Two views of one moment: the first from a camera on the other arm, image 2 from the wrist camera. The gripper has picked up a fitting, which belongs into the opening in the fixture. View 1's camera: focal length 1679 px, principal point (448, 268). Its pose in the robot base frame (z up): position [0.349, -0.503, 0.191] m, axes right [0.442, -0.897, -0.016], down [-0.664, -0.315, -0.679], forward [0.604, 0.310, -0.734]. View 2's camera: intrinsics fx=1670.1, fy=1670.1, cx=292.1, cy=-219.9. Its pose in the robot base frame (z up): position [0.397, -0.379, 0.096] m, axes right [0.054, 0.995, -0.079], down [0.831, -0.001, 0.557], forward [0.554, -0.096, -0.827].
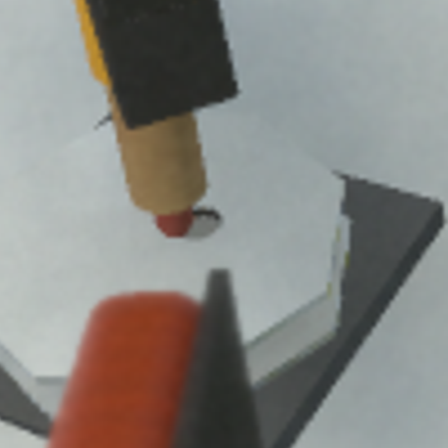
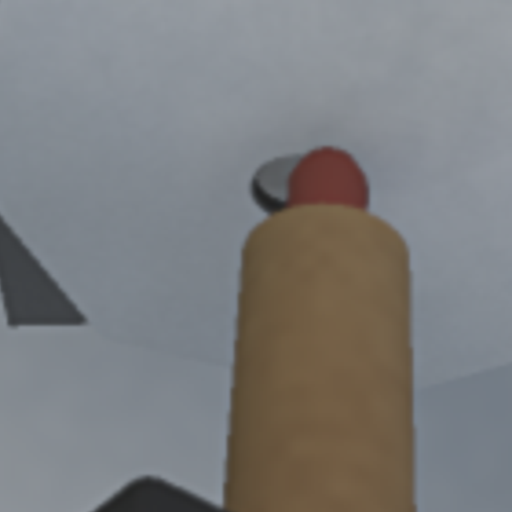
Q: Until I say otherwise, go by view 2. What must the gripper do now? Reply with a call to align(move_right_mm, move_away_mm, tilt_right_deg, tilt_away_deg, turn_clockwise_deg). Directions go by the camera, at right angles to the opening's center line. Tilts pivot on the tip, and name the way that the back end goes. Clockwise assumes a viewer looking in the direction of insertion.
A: align(-2.1, 2.6, 2, -2, 0)
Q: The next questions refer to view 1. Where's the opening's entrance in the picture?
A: (198, 223)
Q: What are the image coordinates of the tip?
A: (176, 229)
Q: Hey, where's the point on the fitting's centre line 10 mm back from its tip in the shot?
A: (166, 178)
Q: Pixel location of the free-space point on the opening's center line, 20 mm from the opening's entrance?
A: (172, 121)
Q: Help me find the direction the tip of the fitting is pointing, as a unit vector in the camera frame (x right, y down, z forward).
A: [0.03, 0.71, 0.70]
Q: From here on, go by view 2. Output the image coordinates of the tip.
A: (328, 165)
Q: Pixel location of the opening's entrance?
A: (298, 188)
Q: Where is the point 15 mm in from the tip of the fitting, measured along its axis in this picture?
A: (323, 347)
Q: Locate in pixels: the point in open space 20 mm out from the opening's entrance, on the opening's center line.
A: (297, 432)
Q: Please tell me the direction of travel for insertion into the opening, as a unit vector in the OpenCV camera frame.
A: [0.01, -0.56, 0.83]
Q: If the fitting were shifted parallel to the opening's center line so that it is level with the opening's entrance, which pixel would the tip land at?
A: (328, 163)
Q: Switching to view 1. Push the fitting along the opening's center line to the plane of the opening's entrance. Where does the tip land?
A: (177, 230)
